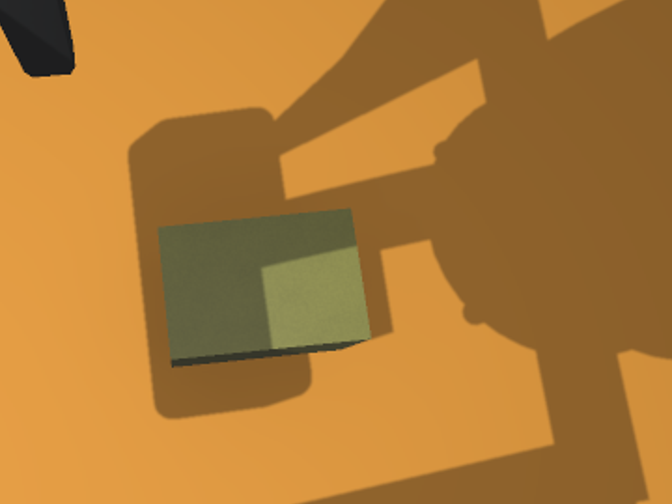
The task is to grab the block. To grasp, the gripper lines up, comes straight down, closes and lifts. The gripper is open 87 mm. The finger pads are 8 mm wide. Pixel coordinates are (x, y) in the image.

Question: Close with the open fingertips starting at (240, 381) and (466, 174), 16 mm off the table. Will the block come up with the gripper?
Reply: No
